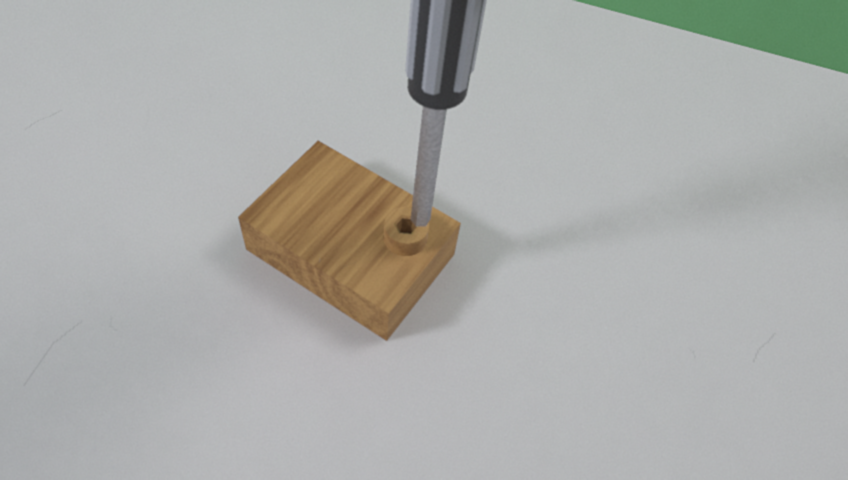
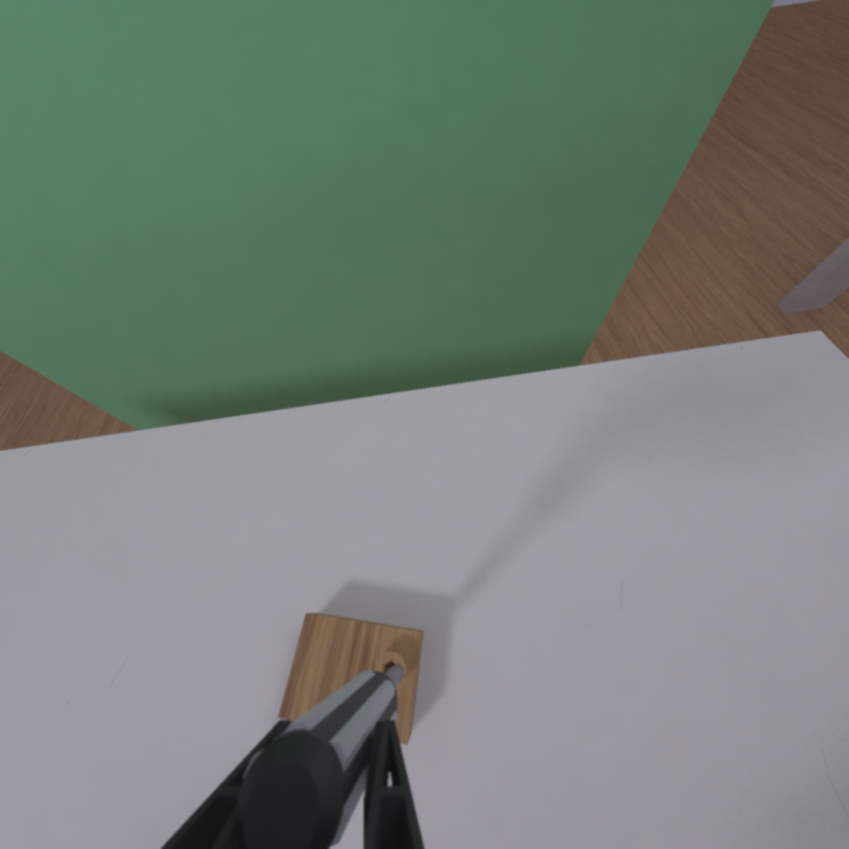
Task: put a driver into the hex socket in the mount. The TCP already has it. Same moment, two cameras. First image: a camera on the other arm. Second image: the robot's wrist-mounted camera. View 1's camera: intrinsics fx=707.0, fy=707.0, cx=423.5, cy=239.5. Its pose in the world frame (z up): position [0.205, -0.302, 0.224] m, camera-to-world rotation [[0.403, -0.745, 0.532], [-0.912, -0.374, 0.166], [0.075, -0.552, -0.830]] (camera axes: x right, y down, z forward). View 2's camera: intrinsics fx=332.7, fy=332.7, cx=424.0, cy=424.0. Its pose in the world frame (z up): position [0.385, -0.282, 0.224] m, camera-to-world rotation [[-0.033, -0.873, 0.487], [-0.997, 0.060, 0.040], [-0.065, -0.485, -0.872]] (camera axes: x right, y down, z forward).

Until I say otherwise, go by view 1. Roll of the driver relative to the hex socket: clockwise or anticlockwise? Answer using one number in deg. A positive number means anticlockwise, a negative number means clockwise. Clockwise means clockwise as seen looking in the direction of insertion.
8

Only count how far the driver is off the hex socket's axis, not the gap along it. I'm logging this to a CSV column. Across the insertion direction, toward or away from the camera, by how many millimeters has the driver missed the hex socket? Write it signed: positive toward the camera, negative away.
1.7

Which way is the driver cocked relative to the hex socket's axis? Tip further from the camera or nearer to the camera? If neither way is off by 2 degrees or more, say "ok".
ok
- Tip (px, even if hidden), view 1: (420, 219)
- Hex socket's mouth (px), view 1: (406, 224)
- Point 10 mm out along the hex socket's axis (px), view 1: (408, 209)
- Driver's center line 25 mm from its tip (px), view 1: (425, 179)
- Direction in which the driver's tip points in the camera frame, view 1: [-0.08, 0.55, 0.83]
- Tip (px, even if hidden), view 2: (397, 671)
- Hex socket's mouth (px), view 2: (390, 670)
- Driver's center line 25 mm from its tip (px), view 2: (391, 679)
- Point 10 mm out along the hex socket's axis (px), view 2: (387, 673)
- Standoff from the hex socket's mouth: 6.7 mm
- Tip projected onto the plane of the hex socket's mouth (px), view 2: (399, 669)
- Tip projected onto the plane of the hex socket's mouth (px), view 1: (419, 229)
